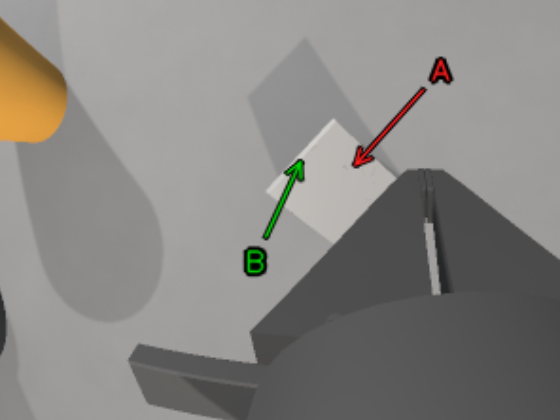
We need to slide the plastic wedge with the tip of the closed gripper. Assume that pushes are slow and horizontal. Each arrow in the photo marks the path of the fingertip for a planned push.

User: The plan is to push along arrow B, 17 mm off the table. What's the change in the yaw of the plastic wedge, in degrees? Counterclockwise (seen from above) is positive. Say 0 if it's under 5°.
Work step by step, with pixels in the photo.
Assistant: The push goes from (265, 237) to (300, 162).
In the photo, it goes mostly up.
The center of mass is at (334, 184).
The push's line passes left of the center of mass.
Pushing up, left of the center of mass, turns it clockwise.
Answer: -34
